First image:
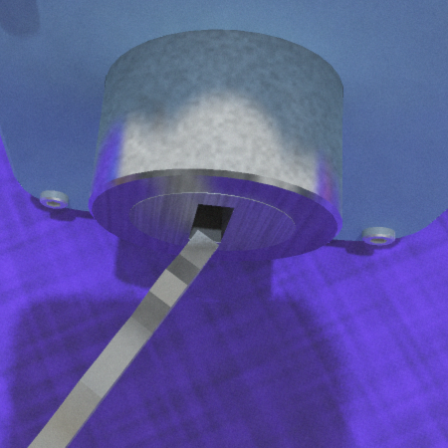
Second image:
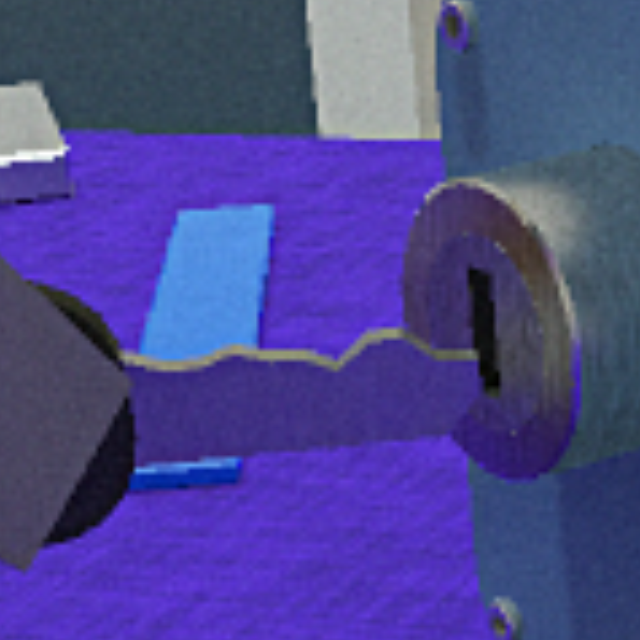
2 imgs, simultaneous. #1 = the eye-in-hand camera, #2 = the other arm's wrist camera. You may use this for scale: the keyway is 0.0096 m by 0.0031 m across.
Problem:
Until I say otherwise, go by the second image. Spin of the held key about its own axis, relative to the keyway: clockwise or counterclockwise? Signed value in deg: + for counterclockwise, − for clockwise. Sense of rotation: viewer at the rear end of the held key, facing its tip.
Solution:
-3.4

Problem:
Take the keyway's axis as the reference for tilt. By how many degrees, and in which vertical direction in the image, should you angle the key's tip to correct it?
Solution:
9.4° up

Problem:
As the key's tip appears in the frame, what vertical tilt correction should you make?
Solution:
Tip tilted up

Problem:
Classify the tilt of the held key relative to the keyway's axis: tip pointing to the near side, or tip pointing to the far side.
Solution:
Near side

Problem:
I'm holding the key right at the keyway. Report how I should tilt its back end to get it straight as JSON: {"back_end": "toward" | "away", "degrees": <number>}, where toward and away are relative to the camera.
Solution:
{"back_end": "toward", "degrees": 29.3}

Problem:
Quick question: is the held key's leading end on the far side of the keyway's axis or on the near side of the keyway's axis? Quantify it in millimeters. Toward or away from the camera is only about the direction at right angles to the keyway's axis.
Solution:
Far side, 1 mm

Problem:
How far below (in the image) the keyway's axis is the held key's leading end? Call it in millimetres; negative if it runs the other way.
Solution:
3

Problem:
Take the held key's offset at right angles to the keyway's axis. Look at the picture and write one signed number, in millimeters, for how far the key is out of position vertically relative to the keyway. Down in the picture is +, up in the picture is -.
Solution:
+3 mm
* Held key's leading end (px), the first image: x=206, y=241
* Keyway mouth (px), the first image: x=210, y=223
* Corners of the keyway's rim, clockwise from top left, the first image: x=198, y=203, x=234, y=207, x=220, y=242, x=188, y=238
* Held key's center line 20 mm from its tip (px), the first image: x=73, y=414
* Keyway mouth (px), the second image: x=484, y=333
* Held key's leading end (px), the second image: x=478, y=370
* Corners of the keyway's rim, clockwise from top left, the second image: x=467, y=265, x=491, y=272, x=501, y=400, x=477, y=392
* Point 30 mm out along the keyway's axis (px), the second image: x=125, y=429
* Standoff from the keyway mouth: 1 mm
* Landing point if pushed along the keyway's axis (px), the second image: x=487, y=368
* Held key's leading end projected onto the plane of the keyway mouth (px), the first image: x=206, y=233

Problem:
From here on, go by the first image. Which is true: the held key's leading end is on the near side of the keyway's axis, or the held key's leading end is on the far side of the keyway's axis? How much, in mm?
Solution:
Far side, 3 mm

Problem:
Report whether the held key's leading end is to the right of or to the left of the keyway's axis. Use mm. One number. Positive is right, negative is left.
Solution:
0
